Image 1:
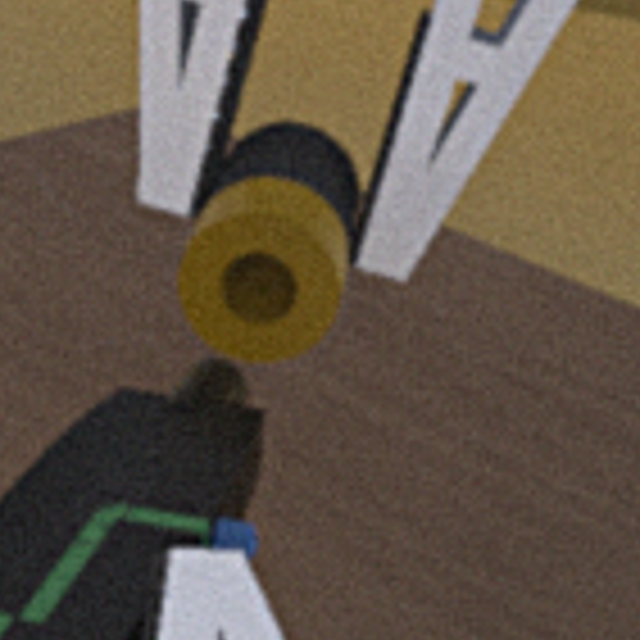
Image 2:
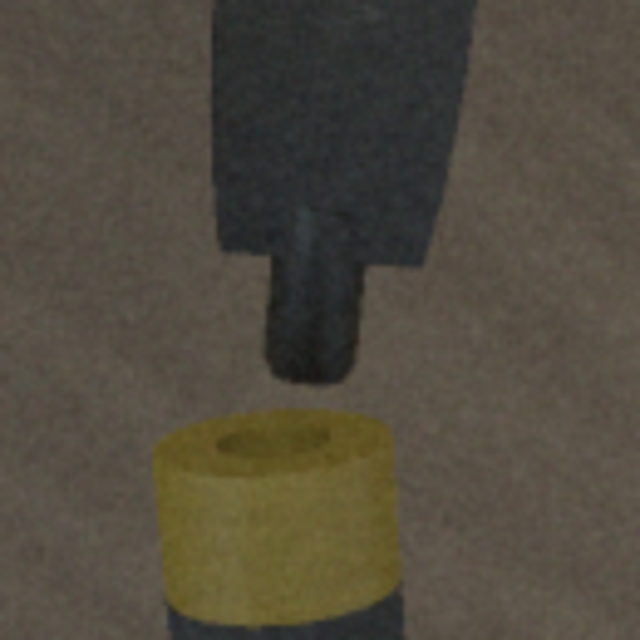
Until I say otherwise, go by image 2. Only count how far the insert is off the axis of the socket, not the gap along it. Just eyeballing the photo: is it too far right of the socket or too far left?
It's too far right.
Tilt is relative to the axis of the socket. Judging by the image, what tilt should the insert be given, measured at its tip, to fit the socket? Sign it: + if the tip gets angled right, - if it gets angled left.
9°
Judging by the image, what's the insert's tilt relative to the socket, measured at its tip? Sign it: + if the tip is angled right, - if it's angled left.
-9°
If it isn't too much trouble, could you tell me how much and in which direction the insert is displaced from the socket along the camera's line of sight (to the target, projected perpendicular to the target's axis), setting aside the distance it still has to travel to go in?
8.2 mm away from the camera
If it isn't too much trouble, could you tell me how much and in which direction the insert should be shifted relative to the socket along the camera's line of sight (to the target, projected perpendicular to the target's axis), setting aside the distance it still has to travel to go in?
8.2 mm toward the camera
